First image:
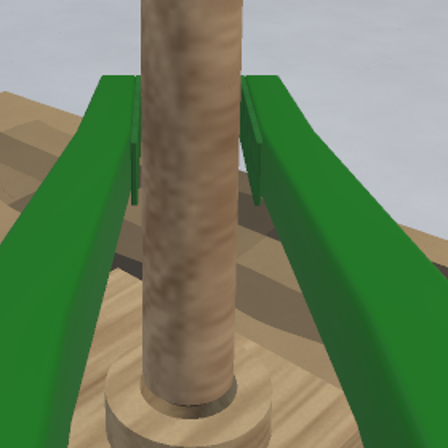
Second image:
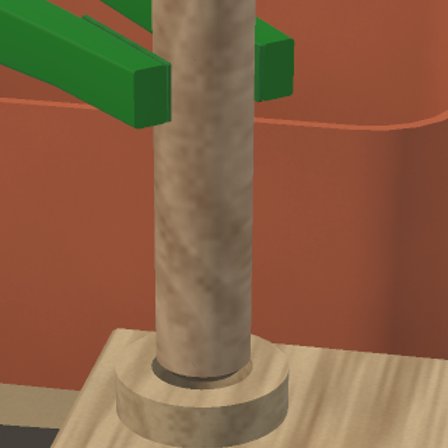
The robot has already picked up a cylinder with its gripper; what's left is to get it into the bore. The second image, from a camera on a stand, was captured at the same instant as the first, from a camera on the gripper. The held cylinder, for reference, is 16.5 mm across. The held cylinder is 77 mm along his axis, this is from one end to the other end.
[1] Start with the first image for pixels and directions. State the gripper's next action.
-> It's lined up and straight, so push it straight in.
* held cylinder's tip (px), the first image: (187, 382)
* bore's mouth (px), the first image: (188, 384)
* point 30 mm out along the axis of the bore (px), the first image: (189, 235)
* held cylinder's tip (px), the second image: (203, 365)
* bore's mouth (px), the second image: (202, 365)
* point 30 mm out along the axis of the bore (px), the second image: (202, 207)
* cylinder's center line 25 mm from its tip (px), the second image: (203, 234)
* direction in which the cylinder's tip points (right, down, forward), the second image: [-0.02, 0.85, 0.52]
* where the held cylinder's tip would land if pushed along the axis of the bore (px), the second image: (203, 366)
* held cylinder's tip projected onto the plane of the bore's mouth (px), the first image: (187, 383)
